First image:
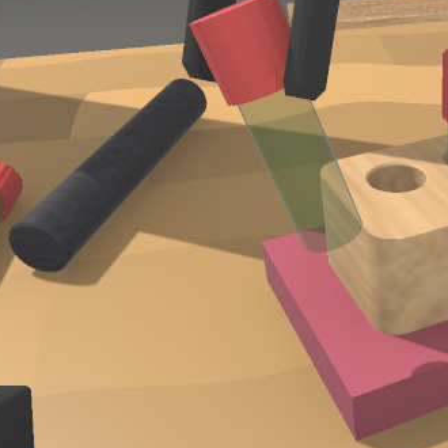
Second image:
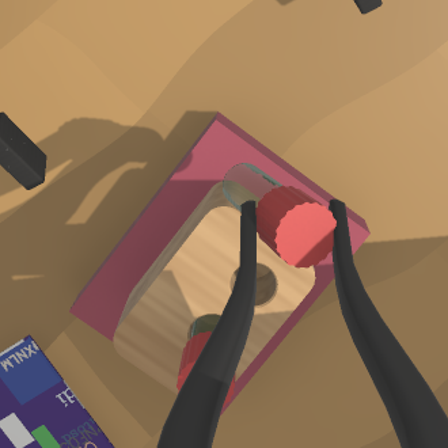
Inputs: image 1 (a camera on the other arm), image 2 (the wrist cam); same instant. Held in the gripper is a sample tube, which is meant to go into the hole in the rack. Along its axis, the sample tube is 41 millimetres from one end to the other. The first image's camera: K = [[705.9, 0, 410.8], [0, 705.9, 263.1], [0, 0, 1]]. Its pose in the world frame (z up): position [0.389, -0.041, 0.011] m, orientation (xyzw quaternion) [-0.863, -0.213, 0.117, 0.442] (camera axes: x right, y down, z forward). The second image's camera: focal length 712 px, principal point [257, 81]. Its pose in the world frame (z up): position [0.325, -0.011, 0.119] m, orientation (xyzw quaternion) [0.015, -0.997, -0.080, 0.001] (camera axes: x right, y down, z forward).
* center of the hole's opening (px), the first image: [397, 176]
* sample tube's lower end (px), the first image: [334, 237]
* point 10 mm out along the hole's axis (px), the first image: [395, 132]
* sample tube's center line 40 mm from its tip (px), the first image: [234, 12]
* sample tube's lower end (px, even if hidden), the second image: [241, 183]
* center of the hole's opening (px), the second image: [253, 285]
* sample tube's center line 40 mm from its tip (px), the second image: [305, 234]
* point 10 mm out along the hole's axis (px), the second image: [252, 302]
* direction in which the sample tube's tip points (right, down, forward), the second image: [-0.34, -0.13, 0.93]
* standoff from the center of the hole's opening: 2.9 mm
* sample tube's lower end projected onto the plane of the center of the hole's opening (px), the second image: [242, 179]
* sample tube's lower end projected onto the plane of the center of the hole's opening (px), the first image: [336, 251]
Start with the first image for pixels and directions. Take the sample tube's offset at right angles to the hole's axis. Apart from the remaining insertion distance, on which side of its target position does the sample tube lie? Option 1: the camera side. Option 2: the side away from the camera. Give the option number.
1
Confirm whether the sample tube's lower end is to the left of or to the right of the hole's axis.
left
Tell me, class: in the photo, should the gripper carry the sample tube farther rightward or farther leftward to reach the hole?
It should carry it farther rightward.
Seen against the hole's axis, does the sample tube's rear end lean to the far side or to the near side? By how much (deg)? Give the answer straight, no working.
far side, 9.5°
